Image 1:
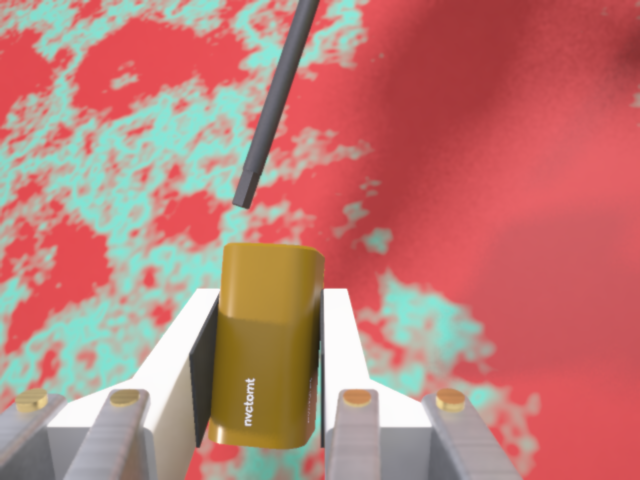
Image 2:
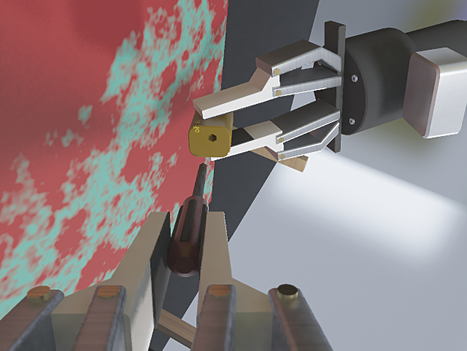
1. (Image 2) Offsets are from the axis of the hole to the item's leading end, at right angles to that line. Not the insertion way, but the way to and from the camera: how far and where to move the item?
16 mm closer to the camera

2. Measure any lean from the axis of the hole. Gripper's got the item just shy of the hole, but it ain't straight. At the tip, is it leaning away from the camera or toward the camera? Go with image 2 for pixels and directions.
Away

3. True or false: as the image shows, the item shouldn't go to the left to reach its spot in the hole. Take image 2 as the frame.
True

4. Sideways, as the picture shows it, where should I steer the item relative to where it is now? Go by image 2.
Further right
